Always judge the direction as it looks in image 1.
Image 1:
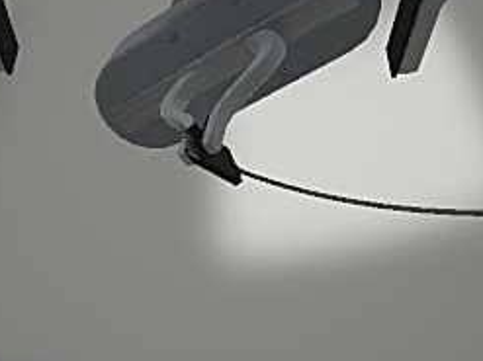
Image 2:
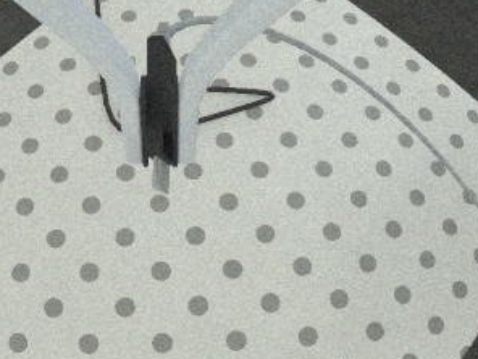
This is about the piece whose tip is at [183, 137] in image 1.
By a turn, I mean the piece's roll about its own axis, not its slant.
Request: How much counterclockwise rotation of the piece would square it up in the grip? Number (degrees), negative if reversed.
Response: -9.5
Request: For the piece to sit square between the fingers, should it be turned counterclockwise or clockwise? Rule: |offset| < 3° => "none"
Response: Clockwise
